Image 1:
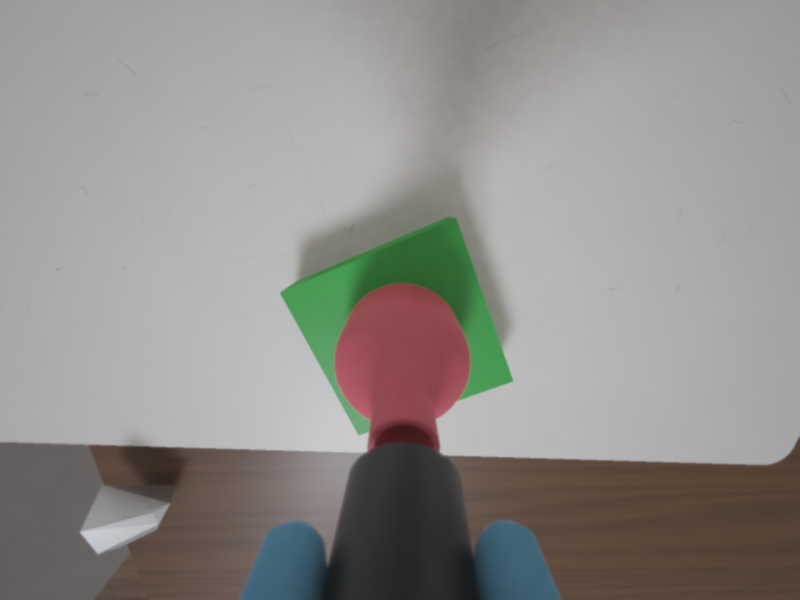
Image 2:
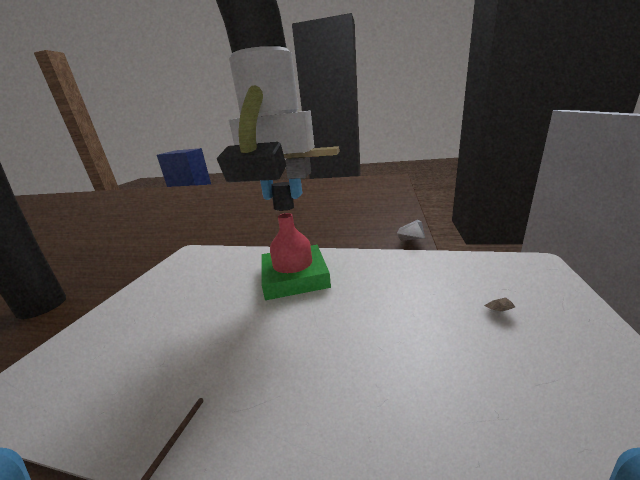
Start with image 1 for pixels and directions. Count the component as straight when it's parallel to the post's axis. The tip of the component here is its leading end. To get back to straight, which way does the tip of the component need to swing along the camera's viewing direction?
Away from the camera
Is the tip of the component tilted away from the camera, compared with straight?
No
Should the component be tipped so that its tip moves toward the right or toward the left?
Its tip should move toward the left.
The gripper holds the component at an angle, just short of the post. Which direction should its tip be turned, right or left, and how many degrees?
Left, 3 degrees
